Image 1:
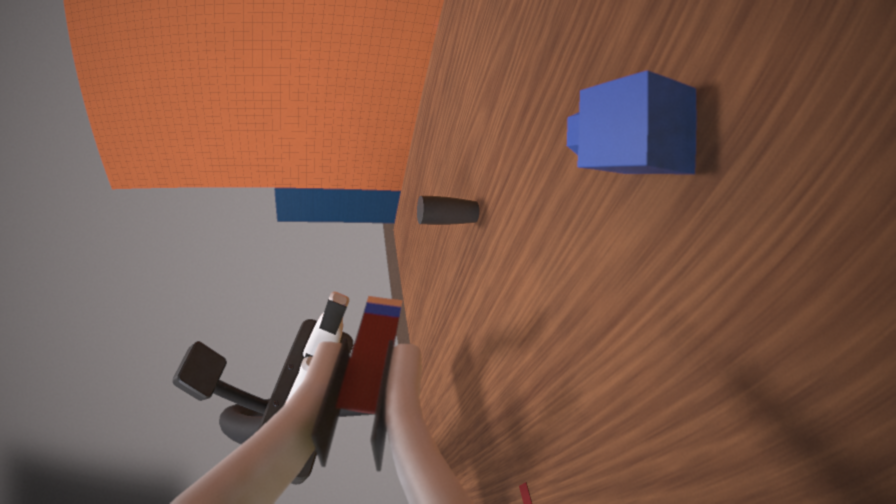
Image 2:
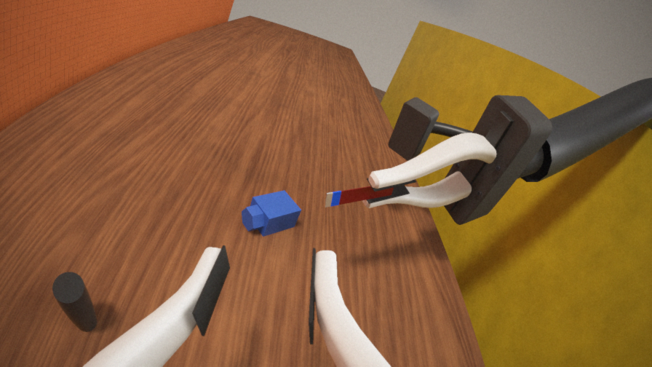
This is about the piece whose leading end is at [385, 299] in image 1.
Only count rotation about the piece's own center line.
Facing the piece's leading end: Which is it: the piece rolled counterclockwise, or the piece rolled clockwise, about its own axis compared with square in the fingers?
Counterclockwise
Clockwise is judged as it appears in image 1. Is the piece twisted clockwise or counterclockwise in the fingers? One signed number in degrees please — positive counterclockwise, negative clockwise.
-8
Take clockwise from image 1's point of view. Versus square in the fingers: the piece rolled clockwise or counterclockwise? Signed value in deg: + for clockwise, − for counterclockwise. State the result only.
8
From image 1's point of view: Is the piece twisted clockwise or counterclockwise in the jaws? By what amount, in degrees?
Clockwise, 8°
